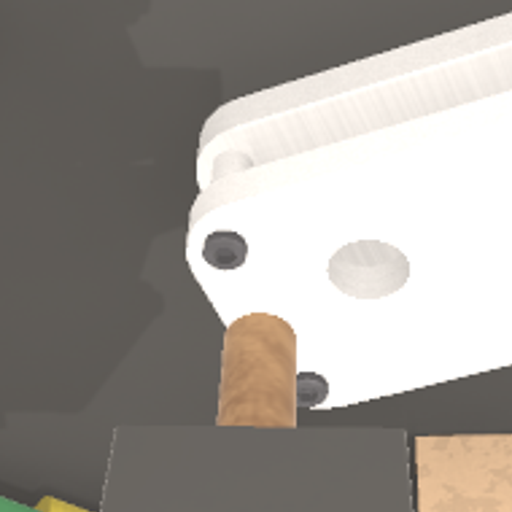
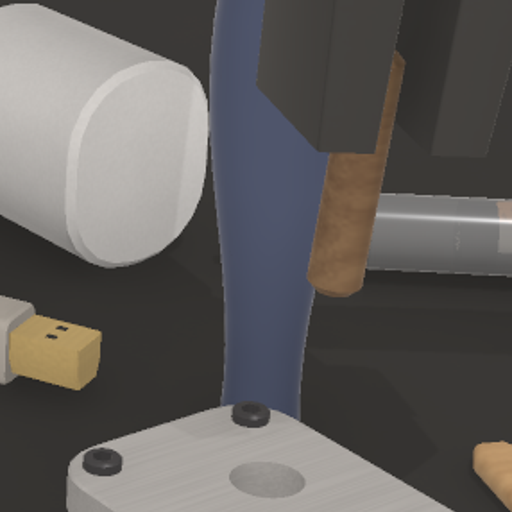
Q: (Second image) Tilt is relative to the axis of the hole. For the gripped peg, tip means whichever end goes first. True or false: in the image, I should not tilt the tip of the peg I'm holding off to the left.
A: True
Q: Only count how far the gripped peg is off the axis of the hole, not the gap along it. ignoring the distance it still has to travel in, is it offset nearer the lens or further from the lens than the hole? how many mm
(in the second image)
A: further from the lens, 15 mm
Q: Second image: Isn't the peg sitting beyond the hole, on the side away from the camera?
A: Yes
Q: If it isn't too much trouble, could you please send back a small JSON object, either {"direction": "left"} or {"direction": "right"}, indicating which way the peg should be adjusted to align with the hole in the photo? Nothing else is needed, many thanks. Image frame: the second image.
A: {"direction": "left"}
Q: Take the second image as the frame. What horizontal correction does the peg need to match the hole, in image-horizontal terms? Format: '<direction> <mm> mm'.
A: left 6 mm
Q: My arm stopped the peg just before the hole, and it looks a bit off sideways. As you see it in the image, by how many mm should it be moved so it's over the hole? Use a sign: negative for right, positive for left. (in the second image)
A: +6 mm
